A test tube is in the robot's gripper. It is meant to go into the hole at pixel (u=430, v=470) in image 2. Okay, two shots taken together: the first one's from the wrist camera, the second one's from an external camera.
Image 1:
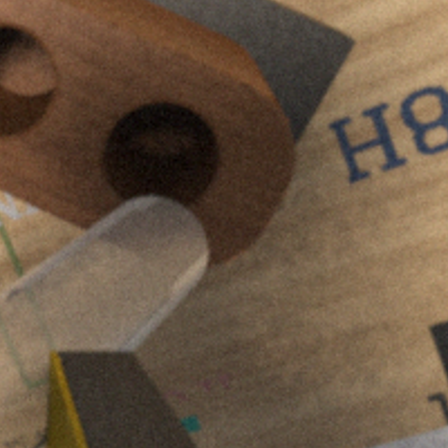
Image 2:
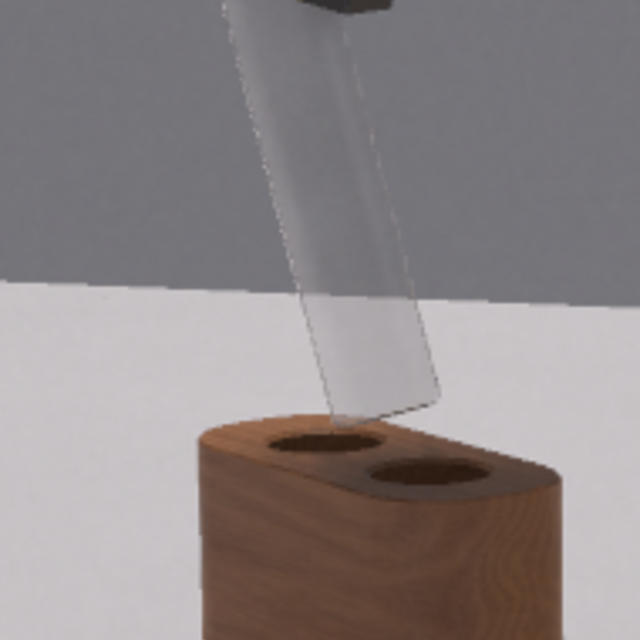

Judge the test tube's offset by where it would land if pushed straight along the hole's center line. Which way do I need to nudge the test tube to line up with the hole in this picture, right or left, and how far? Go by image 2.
Right, 5.4 mm
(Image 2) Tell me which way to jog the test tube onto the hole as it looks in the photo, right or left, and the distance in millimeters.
Right, 5.4 millimeters
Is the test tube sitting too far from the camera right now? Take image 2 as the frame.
No
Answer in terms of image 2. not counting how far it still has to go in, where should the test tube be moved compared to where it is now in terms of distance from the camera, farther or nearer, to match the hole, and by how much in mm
farther, 8.8 mm
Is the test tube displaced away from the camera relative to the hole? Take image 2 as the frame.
No
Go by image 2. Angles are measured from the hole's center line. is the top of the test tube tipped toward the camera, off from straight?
no
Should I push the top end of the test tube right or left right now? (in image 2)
Right
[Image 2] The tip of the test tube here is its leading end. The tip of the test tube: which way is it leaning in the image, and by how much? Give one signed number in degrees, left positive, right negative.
-14°
